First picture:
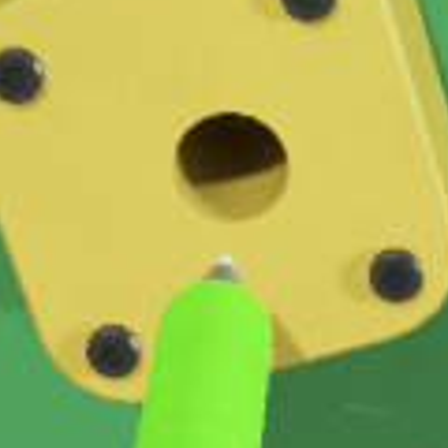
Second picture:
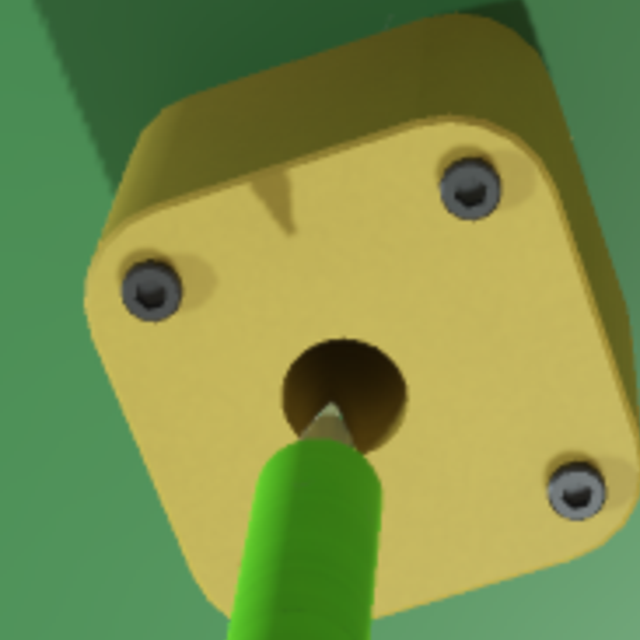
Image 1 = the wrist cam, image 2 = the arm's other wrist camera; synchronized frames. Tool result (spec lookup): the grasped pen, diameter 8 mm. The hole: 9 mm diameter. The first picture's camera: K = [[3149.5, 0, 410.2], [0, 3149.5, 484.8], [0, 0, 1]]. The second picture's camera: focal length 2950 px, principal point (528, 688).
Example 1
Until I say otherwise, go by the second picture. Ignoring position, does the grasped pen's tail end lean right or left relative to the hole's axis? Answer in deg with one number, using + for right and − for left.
0

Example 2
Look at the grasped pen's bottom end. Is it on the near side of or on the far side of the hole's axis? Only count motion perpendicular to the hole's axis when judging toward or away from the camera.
near side

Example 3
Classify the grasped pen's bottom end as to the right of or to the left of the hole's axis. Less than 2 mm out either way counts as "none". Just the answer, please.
none
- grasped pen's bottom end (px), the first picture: (225, 260)
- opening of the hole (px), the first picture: (230, 167)
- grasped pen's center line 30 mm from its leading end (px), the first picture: (201, 422)
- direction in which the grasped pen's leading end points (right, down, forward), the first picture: [0.00, -0.42, 0.91]
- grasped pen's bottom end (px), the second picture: (331, 409)
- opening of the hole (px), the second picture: (344, 398)
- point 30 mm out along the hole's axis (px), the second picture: (320, 580)
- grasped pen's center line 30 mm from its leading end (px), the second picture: (303, 605)
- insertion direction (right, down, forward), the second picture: [-0.01, -0.46, 0.89]
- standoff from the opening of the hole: 10.8 mm
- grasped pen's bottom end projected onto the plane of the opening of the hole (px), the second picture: (339, 351)
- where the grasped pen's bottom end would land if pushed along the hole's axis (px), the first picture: (233, 210)
